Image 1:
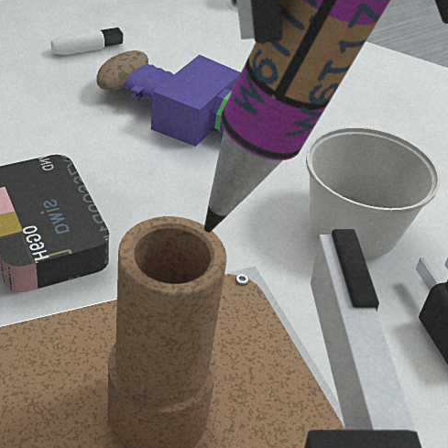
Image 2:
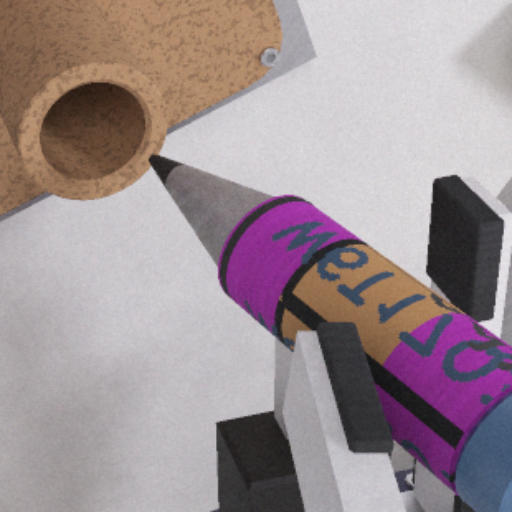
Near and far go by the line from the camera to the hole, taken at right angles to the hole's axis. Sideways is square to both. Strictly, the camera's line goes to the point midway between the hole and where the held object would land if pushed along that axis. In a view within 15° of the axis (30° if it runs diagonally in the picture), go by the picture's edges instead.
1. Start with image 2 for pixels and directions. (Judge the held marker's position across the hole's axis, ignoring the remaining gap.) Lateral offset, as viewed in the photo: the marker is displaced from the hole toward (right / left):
Right
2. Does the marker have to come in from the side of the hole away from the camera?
Yes
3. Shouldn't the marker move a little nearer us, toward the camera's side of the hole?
Yes
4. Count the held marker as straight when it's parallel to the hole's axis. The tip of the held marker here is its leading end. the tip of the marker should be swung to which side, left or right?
right
